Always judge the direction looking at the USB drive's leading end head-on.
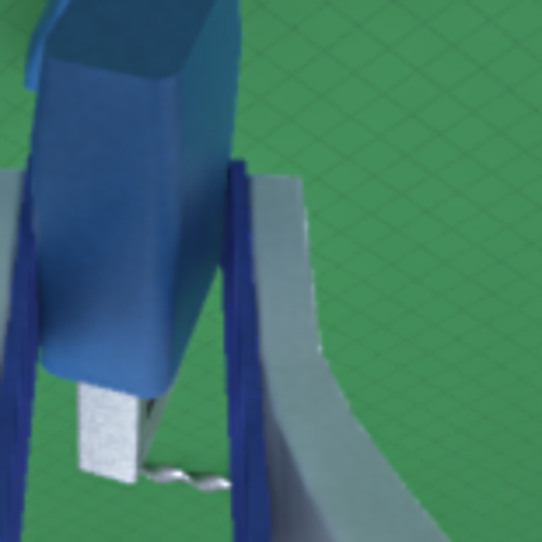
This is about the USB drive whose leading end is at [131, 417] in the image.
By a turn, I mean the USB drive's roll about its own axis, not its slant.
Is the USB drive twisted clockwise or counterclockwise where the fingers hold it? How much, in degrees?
counterclockwise, 17 degrees

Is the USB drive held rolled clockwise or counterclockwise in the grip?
counterclockwise
